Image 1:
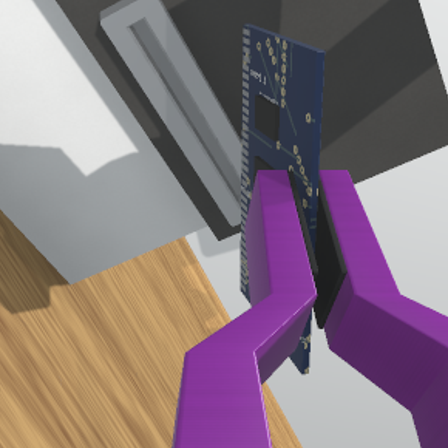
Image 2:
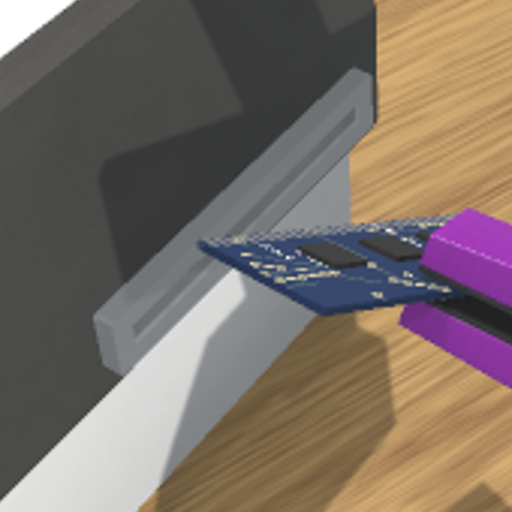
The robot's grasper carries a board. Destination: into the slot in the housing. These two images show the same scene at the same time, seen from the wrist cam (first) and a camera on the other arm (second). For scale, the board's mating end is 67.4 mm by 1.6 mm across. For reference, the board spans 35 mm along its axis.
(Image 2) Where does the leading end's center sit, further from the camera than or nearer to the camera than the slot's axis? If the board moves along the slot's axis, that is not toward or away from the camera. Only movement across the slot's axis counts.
Nearer
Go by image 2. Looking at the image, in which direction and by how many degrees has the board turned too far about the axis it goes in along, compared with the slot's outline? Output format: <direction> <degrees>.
clockwise 29
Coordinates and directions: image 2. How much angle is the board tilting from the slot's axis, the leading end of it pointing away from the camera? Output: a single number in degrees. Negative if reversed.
21
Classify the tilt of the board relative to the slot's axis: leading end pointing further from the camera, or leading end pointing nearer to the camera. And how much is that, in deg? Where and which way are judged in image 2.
21° further
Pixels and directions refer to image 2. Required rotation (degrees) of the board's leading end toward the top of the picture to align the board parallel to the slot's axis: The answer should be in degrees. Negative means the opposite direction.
0
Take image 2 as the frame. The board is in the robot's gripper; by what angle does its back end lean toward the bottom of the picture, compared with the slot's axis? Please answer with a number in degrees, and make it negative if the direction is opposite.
0
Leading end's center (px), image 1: [244, 165]
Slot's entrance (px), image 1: [197, 125]
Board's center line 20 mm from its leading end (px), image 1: [280, 197]
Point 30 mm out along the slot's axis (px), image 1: [218, 200]
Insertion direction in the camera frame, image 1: [-0.05, -0.59, 0.80]
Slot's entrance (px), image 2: [254, 216]
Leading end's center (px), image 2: [347, 228]
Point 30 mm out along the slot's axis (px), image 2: [384, 279]
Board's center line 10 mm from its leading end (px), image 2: [382, 245]
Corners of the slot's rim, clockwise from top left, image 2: [135, 325], [357, 107], [358, 121], [138, 339]
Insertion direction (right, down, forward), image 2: [-0.85, -0.39, 0.35]
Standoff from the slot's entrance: 21.4 mm
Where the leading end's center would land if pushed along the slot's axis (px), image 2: [254, 183]
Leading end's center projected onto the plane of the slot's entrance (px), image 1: [226, 113]
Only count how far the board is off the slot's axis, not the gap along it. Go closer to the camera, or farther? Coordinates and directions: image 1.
Farther.
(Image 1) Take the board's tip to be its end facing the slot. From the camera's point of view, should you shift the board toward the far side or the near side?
The far side
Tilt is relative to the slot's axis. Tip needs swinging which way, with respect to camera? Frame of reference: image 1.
Toward the camera.
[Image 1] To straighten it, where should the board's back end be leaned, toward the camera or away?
It should be leaned away from the camera.
